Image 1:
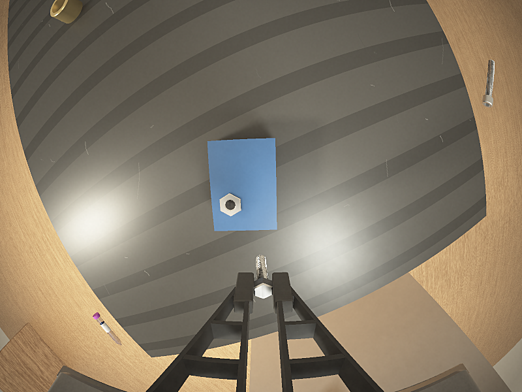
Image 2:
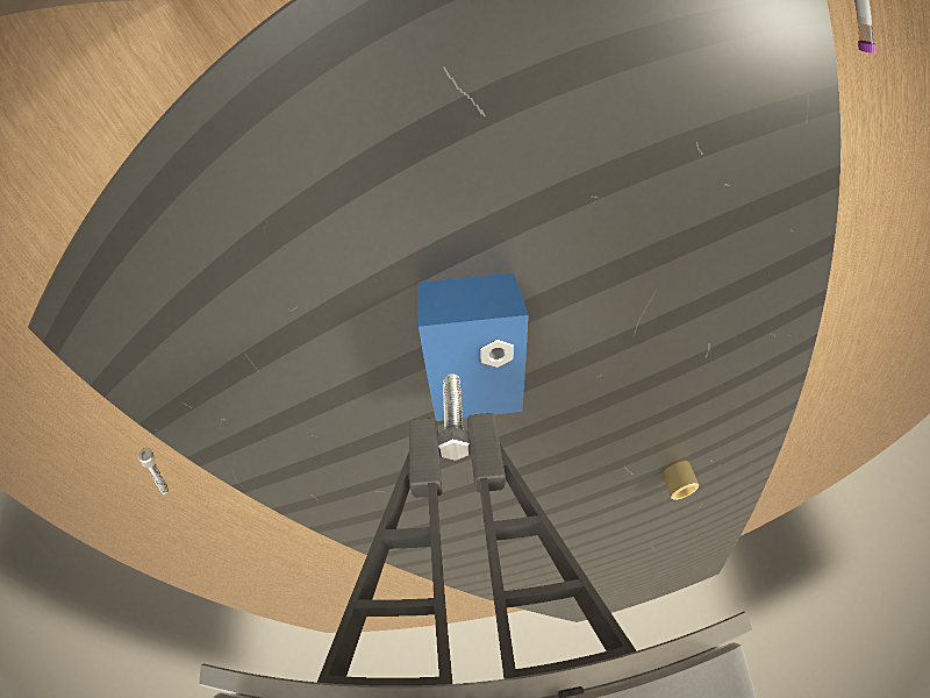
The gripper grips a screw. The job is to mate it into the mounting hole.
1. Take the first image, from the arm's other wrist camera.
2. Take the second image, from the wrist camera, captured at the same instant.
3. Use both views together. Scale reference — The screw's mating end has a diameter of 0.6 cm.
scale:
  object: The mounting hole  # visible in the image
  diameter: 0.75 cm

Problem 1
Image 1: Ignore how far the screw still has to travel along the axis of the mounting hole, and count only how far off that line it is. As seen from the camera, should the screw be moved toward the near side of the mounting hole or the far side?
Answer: near
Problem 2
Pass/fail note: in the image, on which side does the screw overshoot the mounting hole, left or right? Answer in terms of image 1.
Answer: Right
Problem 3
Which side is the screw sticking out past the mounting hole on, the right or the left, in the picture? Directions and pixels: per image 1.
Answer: right
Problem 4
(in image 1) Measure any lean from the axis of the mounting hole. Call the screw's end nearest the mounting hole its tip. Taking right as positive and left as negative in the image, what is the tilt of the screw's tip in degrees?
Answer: -3°
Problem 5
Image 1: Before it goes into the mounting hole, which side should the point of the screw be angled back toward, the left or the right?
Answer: It should be angled back toward the right.
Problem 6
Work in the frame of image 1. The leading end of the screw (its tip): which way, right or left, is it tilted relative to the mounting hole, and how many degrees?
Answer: Left, 3°
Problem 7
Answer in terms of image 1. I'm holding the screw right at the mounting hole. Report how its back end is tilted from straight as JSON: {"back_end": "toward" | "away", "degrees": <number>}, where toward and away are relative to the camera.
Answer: {"back_end": "away", "degrees": 2}
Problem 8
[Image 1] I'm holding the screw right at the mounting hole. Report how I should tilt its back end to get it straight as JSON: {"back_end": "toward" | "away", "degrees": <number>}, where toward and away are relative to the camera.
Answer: {"back_end": "toward", "degrees": 2}
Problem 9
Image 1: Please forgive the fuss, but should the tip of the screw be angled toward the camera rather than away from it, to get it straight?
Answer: No
